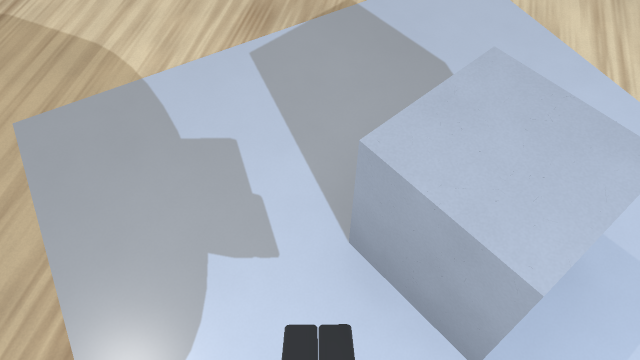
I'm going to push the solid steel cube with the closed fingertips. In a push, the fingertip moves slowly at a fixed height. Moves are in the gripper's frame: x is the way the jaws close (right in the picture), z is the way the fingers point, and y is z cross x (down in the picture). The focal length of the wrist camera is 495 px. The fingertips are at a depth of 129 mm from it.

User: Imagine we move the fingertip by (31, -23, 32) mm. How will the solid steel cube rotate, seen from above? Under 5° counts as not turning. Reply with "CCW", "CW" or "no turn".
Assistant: CW
